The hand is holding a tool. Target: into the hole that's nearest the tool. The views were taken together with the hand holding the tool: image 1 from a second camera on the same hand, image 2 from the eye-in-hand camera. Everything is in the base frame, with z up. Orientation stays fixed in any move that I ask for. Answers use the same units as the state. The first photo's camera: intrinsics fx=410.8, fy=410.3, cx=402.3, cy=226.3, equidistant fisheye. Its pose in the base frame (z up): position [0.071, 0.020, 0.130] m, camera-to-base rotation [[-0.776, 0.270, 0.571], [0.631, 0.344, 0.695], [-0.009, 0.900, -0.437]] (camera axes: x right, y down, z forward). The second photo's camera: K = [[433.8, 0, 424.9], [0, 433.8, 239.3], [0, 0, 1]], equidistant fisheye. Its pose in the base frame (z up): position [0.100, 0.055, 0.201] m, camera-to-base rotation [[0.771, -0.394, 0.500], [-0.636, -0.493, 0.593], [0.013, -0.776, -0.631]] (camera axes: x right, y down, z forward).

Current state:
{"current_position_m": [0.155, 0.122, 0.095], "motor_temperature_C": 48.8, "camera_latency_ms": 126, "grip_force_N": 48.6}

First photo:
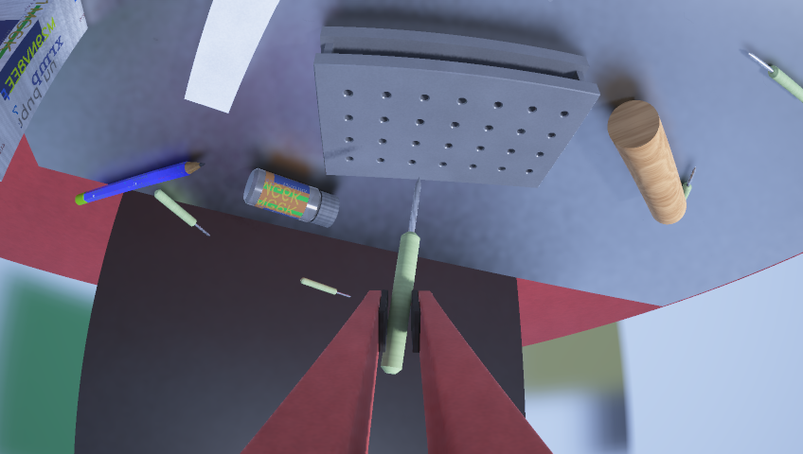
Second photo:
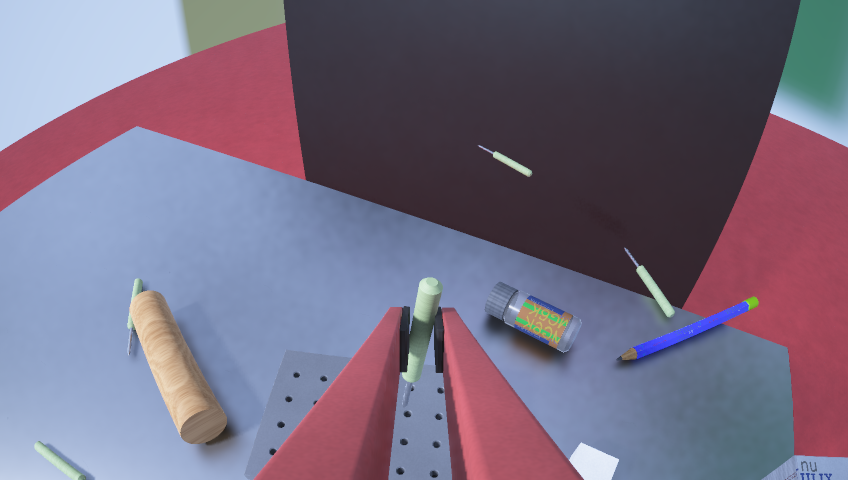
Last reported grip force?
48.6 N

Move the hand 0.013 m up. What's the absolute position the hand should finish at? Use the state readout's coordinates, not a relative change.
[0.155, 0.122, 0.108]
